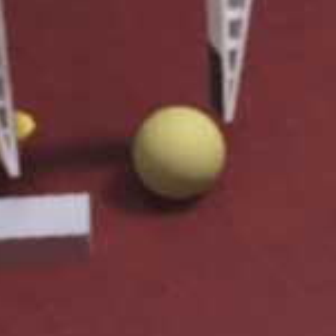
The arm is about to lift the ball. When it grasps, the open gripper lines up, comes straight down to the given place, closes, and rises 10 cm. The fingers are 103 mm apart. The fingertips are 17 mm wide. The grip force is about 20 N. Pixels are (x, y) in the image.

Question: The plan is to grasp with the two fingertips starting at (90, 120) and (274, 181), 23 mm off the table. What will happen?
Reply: It's held firmly, and lifts cleanly.
